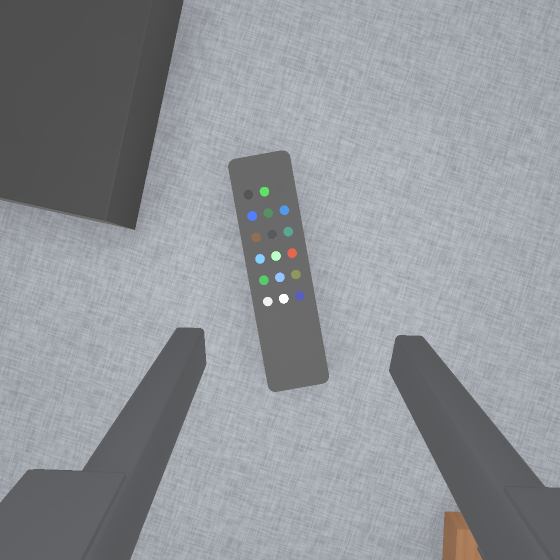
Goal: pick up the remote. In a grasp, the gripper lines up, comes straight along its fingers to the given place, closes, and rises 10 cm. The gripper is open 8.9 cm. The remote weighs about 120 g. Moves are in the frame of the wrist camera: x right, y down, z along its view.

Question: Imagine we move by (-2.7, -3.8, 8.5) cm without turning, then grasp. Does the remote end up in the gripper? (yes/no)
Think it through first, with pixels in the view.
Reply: Open fingertips: (198, 272) and (315, 276)
Their height above the table: 1.1 cm
Way in: clear.
The fingers overlap it by 1.2 cm from their tips.
Width at the pads: 4.8 cm
Once gripped, the pads press on it about 5° from head-on.
Weight: about 120 g
Center of mass: (278, 272)
The pads can hold that.
Answer: yes
